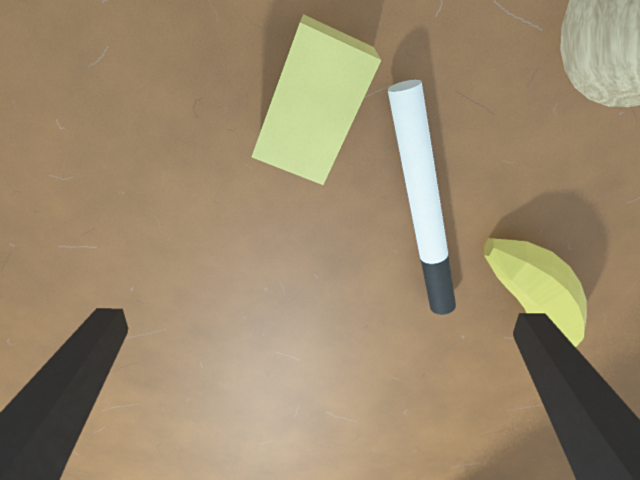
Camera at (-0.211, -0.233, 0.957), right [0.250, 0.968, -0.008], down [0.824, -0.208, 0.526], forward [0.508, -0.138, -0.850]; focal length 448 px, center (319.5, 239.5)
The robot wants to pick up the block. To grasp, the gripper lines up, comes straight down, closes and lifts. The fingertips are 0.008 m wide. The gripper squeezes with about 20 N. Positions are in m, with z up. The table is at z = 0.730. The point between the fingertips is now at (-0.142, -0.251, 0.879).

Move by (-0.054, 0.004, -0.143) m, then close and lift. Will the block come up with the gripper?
No.

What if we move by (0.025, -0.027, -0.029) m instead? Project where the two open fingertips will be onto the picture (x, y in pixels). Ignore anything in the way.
(121, 330) and (400, 333)

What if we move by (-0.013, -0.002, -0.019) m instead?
(122, 232) and (477, 236)
